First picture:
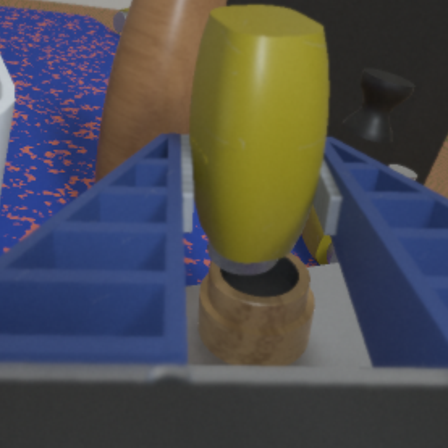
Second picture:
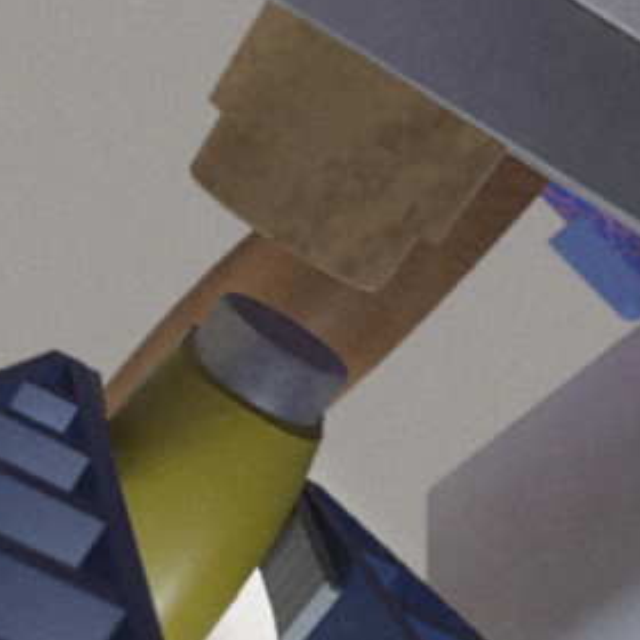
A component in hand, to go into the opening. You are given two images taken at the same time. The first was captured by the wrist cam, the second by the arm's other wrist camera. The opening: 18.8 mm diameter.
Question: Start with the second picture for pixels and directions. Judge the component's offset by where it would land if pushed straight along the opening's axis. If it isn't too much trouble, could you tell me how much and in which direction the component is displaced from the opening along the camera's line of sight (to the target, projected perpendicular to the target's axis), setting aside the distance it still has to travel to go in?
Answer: 2.9 mm toward the camera
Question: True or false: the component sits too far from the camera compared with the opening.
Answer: False
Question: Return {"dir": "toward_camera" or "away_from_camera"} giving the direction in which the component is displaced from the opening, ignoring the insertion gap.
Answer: {"dir": "toward_camera"}
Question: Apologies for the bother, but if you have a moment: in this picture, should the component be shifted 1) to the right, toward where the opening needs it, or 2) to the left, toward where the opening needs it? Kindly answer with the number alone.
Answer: 2
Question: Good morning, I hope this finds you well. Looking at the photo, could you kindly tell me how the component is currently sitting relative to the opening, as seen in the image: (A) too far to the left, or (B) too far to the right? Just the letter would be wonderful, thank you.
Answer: B
